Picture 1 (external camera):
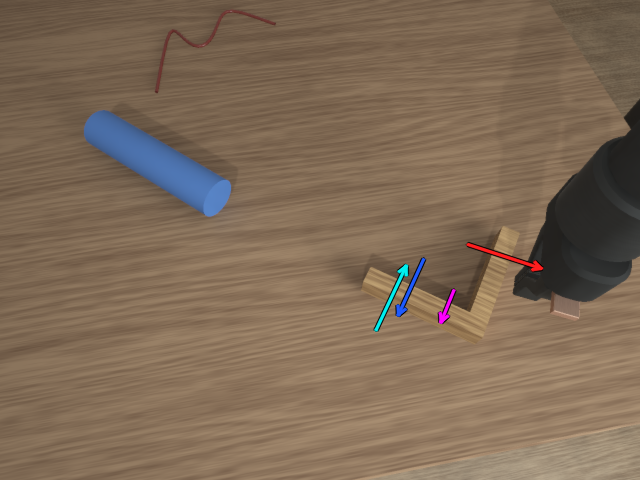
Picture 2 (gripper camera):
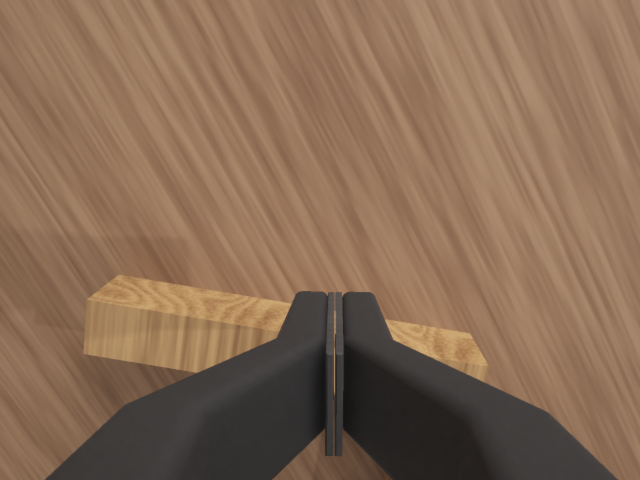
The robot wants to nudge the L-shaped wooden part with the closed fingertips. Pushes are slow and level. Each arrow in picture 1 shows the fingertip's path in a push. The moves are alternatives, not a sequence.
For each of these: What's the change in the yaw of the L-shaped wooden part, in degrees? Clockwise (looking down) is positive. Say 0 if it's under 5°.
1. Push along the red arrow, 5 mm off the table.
35
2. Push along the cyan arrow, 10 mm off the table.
32
